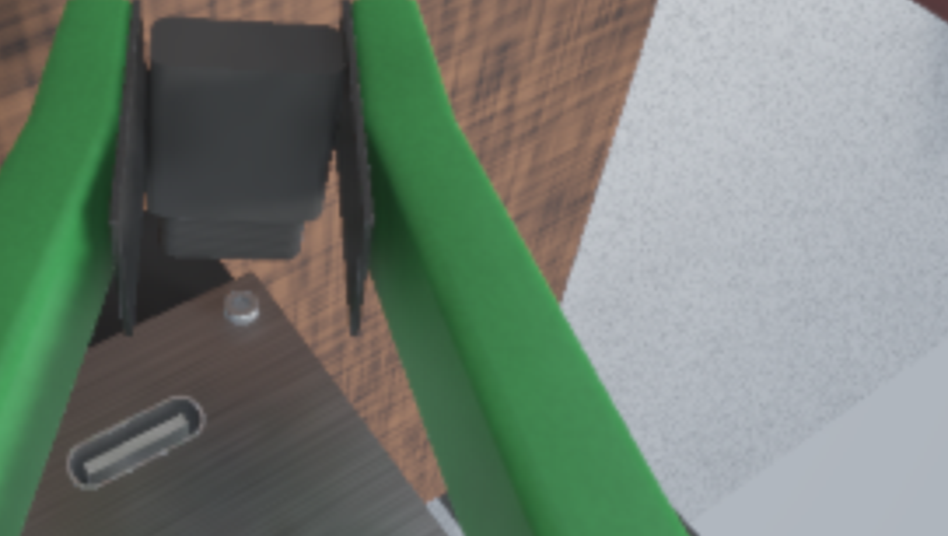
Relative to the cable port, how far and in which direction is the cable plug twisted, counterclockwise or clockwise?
It's twisted 31° clockwise.

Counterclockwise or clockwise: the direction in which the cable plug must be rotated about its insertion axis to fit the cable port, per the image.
counterclockwise

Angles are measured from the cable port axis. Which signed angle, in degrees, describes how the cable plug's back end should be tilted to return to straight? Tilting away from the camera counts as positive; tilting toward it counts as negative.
-3°

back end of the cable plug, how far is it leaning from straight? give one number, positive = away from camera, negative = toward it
+3°

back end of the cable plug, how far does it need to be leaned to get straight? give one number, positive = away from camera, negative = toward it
-3°

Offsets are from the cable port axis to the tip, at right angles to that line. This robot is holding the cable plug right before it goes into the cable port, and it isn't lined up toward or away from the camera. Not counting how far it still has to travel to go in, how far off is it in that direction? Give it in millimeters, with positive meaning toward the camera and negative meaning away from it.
-14.7 mm

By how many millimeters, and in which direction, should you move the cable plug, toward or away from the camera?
14.7 mm toward the camera

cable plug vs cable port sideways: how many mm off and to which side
13.7 mm, right

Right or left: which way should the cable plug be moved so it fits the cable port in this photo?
left

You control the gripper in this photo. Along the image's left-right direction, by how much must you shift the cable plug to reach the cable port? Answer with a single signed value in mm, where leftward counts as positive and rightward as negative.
+13.7 mm

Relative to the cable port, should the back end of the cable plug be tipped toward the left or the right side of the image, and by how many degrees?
Toward the left side, 3 degrees
